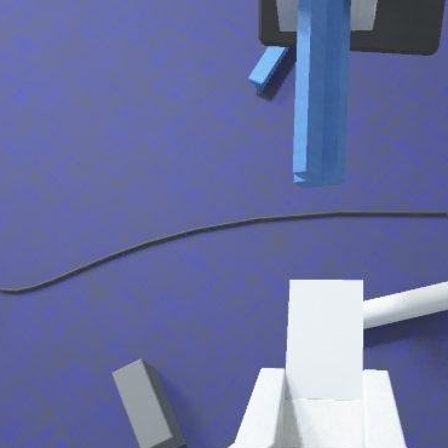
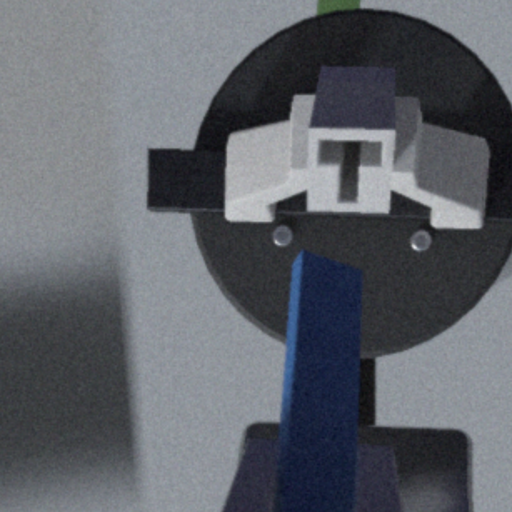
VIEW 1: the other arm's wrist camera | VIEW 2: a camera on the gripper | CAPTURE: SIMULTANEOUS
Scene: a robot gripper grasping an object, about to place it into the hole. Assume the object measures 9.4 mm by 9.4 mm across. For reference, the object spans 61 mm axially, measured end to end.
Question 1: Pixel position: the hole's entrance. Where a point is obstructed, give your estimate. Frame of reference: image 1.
x=327, y=294
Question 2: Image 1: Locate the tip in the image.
x=311, y=181
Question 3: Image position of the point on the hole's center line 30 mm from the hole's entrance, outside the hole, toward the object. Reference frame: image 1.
x=331, y=160
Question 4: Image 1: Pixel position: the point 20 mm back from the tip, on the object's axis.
x=315, y=73
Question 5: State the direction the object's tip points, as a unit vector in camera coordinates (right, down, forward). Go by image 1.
[-0.03, 1.00, 0.04]
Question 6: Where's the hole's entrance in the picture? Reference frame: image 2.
x=349, y=172
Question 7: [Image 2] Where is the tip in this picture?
x=319, y=276
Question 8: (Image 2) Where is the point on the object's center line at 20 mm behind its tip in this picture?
x=311, y=392
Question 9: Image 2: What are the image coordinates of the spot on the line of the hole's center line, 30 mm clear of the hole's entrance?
x=340, y=265
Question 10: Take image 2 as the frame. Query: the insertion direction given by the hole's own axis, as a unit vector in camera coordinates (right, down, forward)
[0.11, -0.67, 0.73]
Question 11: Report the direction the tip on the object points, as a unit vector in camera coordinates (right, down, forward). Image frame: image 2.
[0.08, -0.88, 0.46]
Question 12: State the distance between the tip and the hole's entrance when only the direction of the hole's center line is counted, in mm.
20.0
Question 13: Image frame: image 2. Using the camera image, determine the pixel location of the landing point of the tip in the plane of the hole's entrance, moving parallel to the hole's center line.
x=327, y=215
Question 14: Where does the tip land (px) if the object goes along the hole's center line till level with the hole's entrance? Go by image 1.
x=307, y=278
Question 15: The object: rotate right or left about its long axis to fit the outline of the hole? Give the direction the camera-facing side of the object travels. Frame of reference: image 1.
right
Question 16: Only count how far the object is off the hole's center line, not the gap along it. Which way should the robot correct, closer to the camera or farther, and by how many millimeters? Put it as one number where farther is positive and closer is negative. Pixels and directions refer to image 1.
+7.1 mm
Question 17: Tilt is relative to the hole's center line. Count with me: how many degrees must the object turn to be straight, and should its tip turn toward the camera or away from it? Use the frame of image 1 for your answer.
20 degrees, toward the camera.
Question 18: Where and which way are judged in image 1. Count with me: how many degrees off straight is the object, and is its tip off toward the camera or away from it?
20 degrees, away from the camera.
